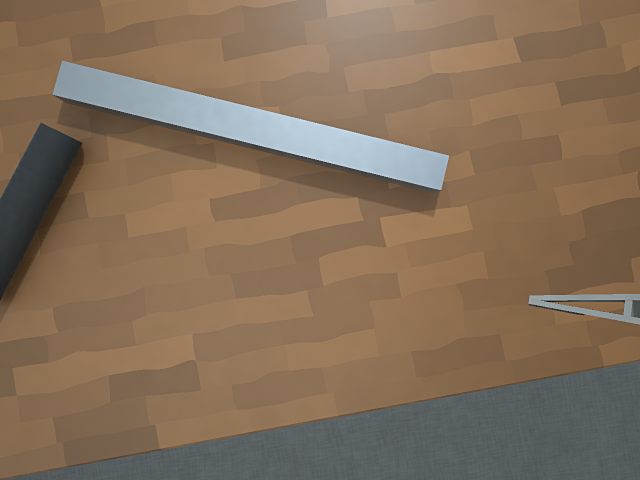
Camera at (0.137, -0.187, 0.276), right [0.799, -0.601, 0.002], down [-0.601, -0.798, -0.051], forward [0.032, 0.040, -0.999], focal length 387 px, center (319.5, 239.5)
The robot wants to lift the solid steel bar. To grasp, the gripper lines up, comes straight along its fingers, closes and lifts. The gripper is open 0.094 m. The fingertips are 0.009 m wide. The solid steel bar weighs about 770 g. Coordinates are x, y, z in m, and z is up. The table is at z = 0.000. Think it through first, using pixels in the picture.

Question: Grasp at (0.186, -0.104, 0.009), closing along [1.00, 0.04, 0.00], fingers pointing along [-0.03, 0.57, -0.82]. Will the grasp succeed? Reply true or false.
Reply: Open fingertips: (252, 166) and (355, 82)
Their height above the table: 0.009 m
Way in: clear.
The fingers overlap it by 0.010 m from their tips.
They meet a corner or a slope.
That's too steep for friction to hold.
Answer: false
